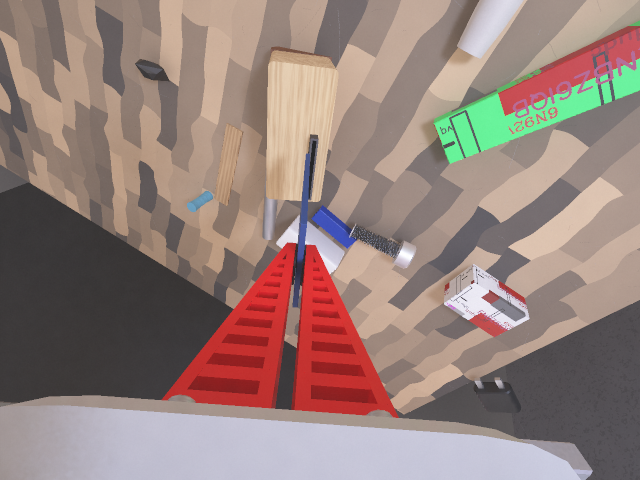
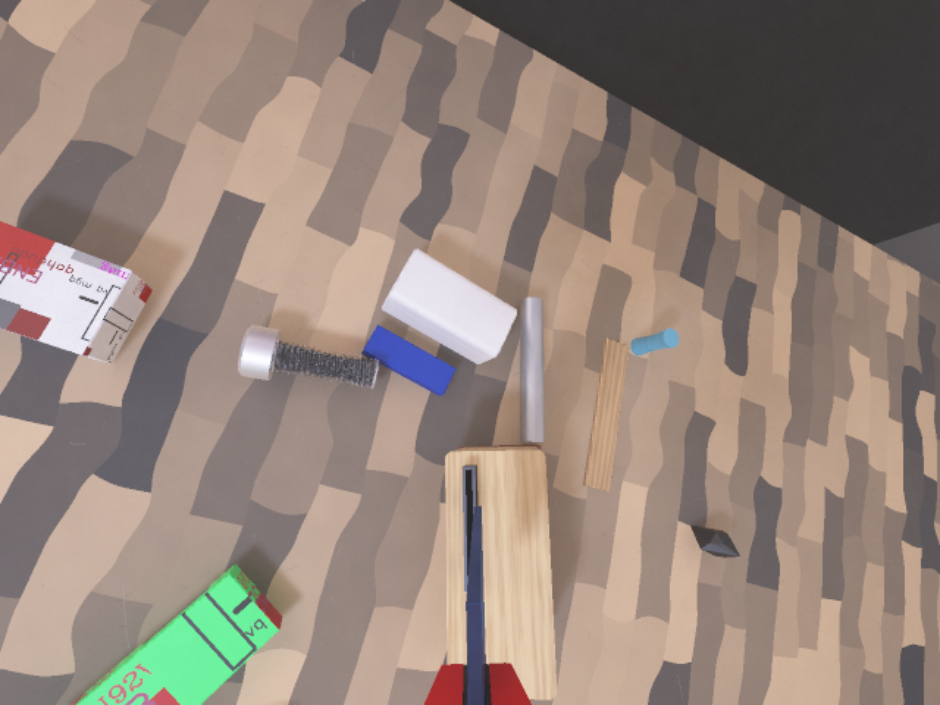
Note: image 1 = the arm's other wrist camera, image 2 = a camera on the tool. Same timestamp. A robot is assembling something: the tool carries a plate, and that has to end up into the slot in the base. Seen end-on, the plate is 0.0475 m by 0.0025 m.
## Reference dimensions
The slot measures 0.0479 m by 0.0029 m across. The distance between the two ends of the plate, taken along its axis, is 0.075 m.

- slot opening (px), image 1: [311, 171]
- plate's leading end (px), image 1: [304, 190]
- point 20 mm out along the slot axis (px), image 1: [312, 184]
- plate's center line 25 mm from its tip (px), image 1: [303, 210]
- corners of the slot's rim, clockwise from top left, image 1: [312, 140], [316, 140], [309, 198], [306, 198]
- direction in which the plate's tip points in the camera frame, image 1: [-0.01, -0.59, 0.81]
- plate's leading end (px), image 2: [479, 581]
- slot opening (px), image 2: [469, 527]
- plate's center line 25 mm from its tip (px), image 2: [479, 617]
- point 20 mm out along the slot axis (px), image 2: [464, 539]
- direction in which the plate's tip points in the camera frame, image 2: [0.03, 0.13, 0.99]
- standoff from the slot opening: 42.8 mm
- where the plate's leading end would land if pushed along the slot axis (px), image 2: [488, 547]
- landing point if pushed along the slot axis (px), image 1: [301, 161]

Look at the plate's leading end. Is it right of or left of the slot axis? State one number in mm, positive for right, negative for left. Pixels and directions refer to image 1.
-5.9

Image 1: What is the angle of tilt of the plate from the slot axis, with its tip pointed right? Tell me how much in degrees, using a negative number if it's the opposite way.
3.9

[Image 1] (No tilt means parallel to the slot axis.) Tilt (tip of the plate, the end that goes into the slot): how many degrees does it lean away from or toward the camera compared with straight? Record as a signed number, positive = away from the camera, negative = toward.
3.3°

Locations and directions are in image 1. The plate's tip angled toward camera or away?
away

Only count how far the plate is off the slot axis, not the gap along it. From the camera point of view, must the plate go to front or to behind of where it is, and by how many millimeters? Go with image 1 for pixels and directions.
To behind, 9.3 mm

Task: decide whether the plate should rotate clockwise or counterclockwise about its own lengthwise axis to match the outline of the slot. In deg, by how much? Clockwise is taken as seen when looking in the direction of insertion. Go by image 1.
0.1° clockwise

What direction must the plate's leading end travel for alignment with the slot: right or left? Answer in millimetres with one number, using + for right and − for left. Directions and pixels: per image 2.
-7.8

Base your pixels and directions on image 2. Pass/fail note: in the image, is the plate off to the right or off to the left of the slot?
Off to the right

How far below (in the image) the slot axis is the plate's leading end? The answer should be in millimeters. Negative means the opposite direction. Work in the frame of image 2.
7.8

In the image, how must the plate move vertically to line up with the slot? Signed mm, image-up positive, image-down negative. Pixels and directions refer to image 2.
+7.8 mm
